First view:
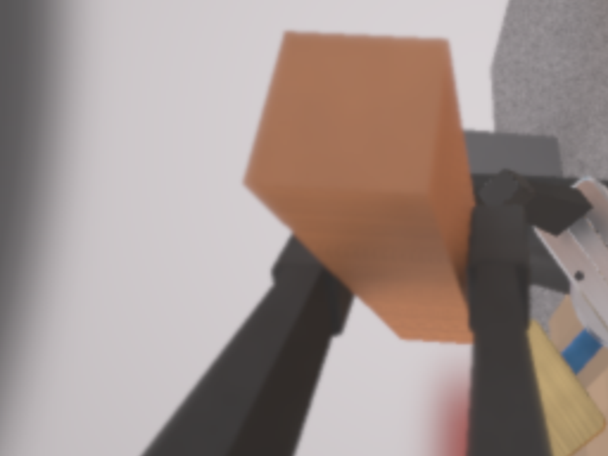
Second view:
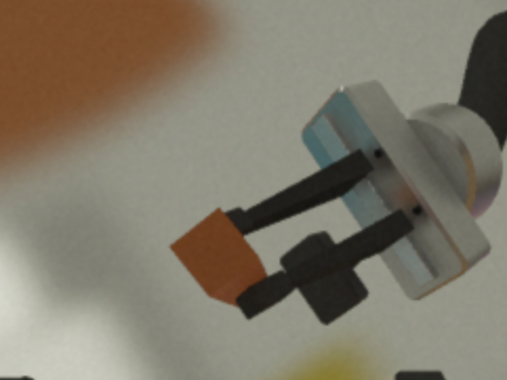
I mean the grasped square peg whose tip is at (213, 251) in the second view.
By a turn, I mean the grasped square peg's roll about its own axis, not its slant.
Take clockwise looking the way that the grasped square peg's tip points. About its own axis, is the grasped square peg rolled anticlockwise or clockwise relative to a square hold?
Clockwise
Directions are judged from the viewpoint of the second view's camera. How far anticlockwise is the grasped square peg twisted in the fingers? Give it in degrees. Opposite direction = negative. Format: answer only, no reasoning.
4.9
